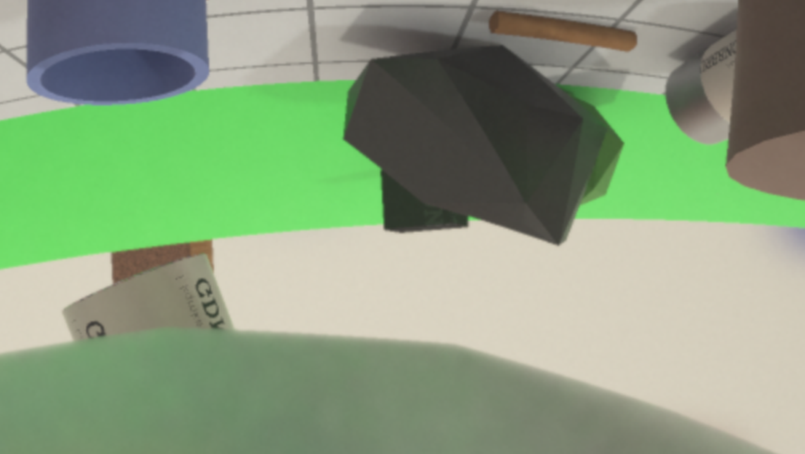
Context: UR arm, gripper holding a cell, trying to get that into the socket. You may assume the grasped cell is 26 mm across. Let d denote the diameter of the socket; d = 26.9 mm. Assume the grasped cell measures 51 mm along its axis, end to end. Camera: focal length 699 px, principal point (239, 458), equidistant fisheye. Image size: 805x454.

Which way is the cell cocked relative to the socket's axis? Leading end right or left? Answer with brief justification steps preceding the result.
Leading end at (132, 280)
10 mm back along its center line: (154, 335)
If it were straight, that would be at (136, 339)
The difference has a component of 18.6 px right
At about 5.94 px/mm, that's 18.6 / 5.94 = 3.1 mm
Its tail end leans asin(3.1 / 10) = 18° that way, so its leading end points left
So: Left
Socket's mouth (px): (117, 77)
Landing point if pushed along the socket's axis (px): (125, 75)
